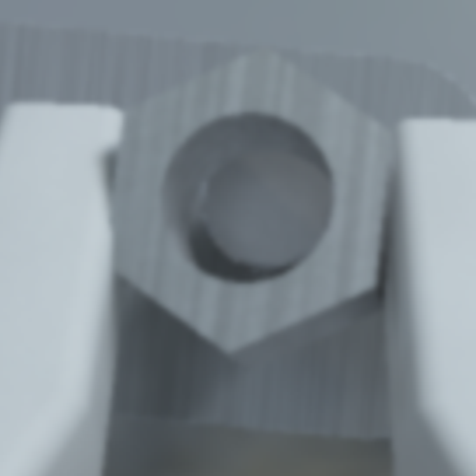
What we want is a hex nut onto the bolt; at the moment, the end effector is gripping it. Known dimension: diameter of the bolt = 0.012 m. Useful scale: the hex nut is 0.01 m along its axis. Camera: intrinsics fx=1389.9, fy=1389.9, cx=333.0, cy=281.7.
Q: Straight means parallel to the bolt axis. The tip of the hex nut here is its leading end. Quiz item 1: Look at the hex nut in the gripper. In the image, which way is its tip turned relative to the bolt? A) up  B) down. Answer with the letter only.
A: B
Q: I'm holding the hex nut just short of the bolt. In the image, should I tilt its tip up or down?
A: Up
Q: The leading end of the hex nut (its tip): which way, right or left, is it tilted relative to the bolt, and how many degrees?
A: Right, 5.6°
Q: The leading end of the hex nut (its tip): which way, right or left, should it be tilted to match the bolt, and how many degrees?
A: Left, 5.6°
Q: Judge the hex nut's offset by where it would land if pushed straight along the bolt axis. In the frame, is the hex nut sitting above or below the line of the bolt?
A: Below
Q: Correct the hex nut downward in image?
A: No
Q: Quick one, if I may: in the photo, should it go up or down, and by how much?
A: Up, 3.0 mm
